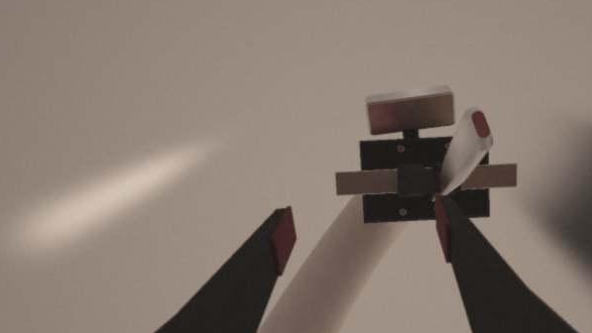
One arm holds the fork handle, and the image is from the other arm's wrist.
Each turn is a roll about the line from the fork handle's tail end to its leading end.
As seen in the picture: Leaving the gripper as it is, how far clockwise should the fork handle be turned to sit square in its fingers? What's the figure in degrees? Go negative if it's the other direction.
16.0
